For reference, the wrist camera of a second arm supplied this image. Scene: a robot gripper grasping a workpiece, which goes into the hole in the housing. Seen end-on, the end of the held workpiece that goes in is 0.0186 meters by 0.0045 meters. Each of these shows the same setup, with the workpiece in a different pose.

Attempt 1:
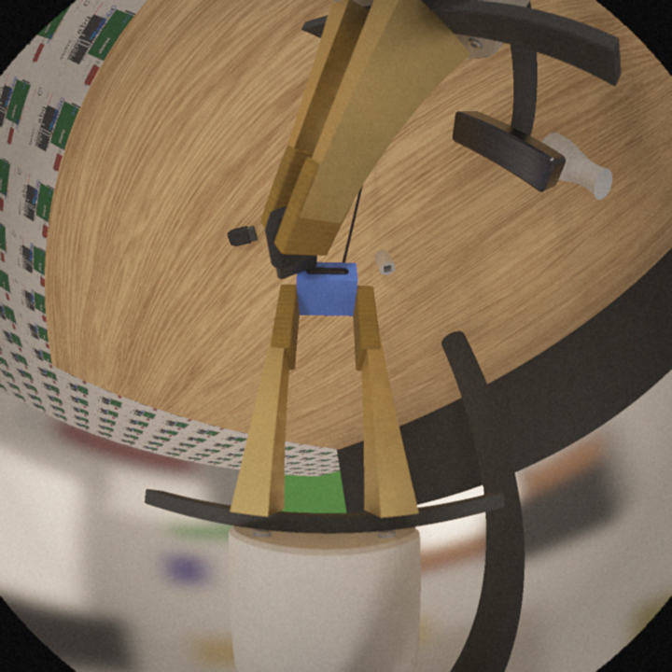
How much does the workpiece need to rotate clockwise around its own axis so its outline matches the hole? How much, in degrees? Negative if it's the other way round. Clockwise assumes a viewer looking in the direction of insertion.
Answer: 30

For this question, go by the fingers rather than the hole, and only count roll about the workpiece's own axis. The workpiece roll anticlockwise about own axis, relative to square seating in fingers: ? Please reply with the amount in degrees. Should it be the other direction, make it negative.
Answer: 0
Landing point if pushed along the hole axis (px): (297, 270)

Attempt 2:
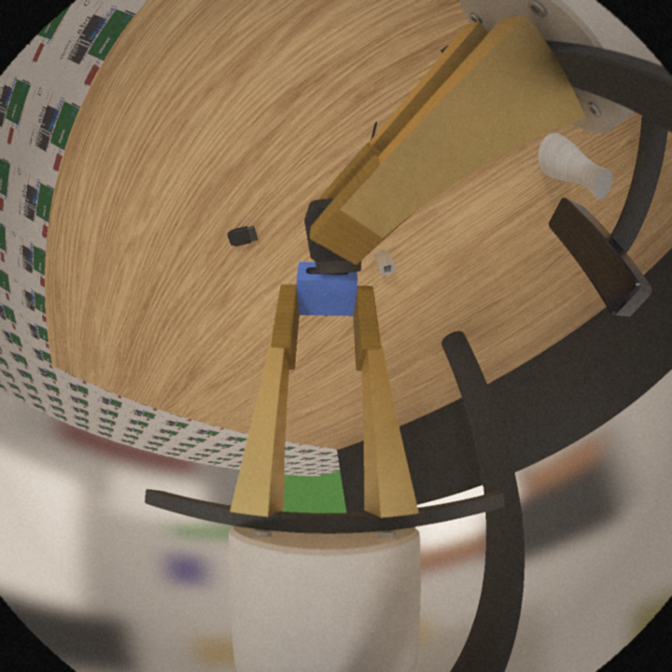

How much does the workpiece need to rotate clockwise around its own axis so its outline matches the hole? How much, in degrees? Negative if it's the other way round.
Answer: 0

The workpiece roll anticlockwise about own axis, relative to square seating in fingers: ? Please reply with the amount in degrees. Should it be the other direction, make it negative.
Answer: 0

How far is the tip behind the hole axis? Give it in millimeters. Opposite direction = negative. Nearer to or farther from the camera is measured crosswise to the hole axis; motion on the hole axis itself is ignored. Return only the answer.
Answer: -4
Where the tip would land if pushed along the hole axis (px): (338, 278)

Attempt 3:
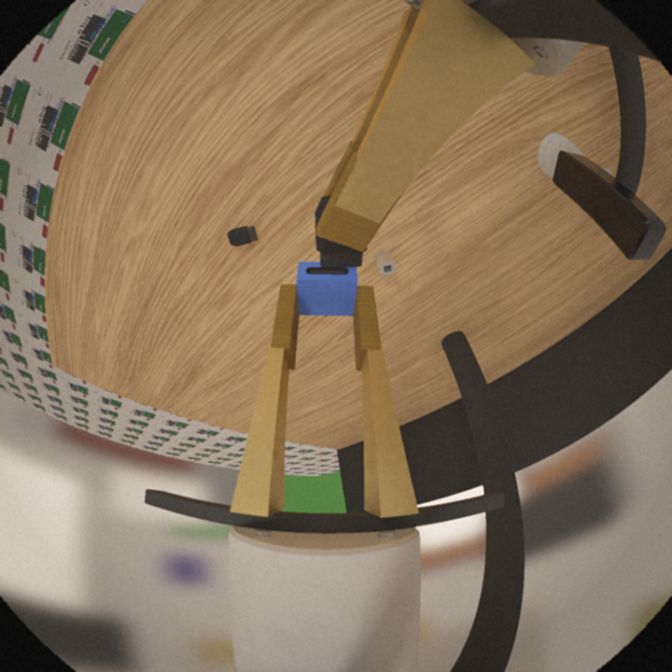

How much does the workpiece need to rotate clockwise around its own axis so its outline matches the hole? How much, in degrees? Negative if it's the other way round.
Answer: 1

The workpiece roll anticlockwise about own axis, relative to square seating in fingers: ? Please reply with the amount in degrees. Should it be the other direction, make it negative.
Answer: 2

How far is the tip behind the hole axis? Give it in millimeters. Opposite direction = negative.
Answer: 4
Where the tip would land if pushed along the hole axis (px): (341, 265)

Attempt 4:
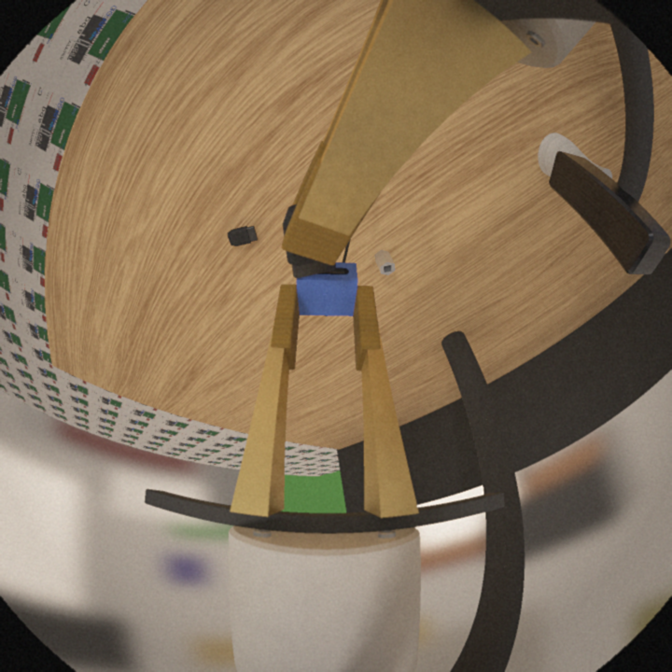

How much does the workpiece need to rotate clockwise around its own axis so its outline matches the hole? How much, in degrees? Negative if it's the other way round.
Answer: 18

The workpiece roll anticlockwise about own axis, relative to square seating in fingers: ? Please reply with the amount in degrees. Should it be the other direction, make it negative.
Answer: 18

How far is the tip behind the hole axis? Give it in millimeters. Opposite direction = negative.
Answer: -2
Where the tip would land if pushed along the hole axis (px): (314, 274)

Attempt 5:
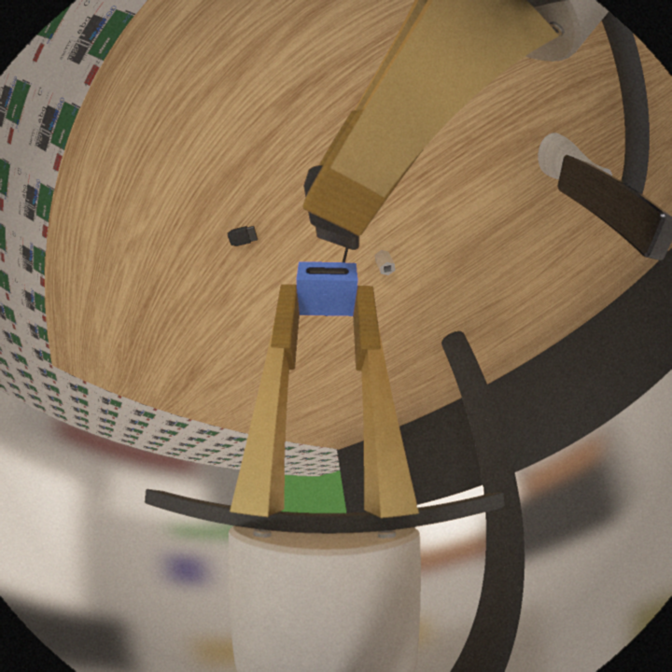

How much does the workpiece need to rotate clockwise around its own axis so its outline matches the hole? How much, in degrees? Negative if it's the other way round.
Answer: -31

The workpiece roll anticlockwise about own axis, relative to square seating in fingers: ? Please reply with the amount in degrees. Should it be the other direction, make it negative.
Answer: -32

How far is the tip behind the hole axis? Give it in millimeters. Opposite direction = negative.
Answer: 0
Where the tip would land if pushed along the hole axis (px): (335, 270)

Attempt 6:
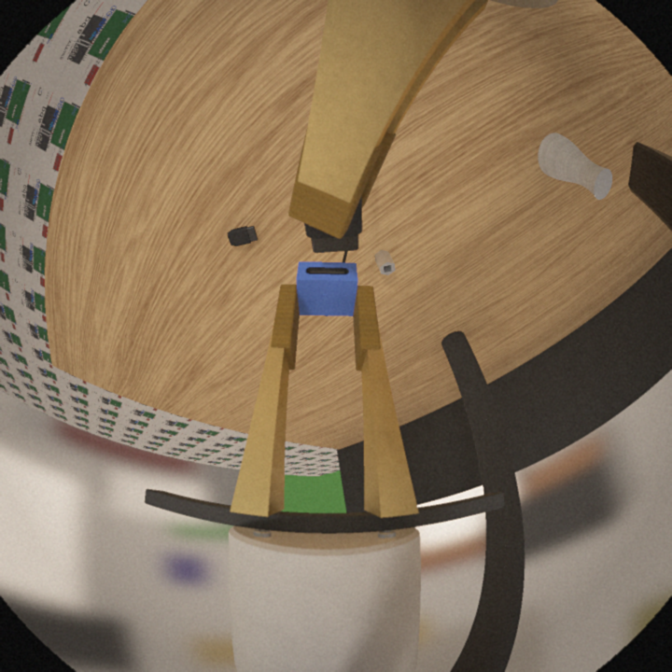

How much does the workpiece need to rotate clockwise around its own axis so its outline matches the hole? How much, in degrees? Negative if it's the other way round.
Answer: 0

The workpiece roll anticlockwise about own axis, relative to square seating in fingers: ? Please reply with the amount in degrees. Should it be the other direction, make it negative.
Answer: 22
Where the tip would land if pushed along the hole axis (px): (334, 271)

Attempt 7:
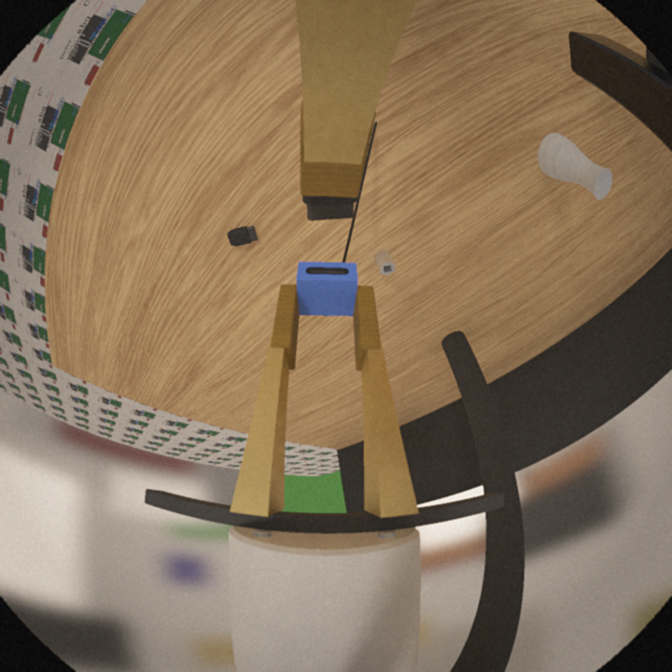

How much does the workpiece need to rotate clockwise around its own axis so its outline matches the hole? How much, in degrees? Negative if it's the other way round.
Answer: 9

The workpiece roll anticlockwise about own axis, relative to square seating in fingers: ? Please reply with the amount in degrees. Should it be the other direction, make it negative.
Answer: 7

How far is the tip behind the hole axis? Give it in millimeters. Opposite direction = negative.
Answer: 9
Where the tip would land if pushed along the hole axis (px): (329, 257)

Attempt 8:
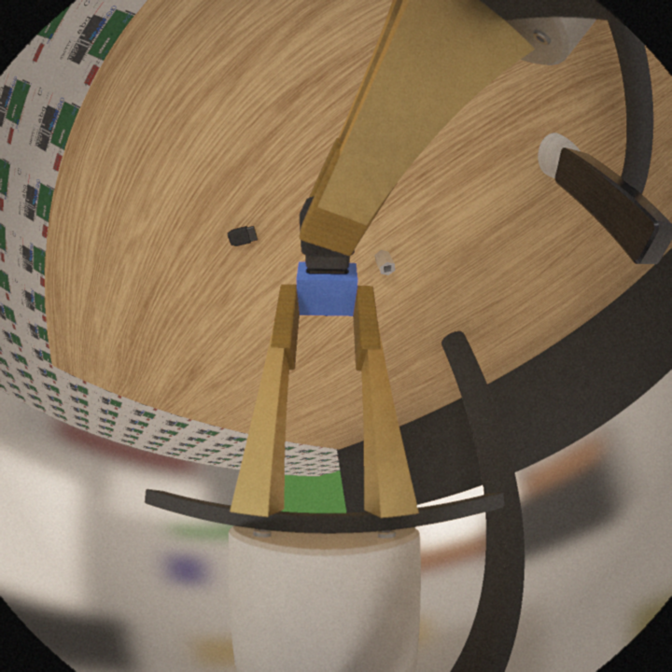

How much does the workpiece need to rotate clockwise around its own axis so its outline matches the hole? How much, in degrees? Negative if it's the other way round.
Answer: 0

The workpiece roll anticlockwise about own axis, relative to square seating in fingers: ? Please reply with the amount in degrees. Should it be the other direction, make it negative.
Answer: 0

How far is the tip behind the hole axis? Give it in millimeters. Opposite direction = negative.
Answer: 0
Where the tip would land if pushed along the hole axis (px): (327, 270)
